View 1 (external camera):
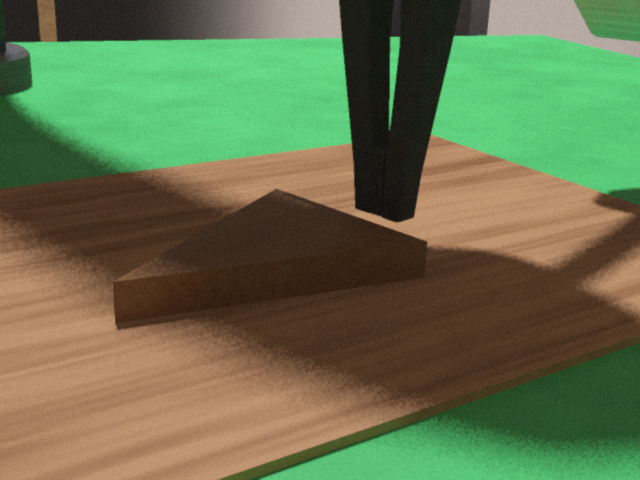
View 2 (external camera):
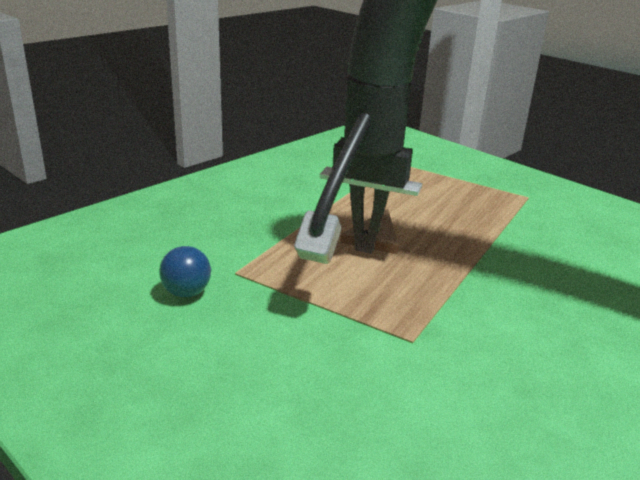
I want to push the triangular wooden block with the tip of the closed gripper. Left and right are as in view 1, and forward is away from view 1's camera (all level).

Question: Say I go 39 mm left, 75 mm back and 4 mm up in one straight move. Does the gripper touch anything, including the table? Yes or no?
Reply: Yes
